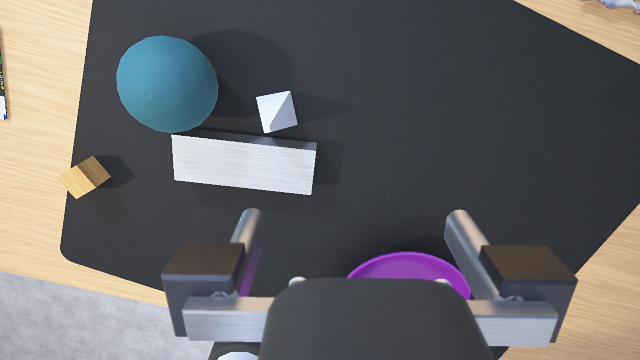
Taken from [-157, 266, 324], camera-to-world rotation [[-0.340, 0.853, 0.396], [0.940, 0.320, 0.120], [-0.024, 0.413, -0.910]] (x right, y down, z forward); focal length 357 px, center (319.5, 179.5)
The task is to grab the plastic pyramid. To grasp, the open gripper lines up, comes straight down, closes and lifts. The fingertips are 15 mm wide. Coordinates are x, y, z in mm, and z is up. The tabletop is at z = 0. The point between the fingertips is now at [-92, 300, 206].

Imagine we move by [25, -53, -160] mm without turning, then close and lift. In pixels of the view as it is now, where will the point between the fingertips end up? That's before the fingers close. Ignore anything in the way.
[268, 124]

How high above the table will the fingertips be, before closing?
45 mm

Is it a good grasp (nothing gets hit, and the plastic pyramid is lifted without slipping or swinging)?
Yes
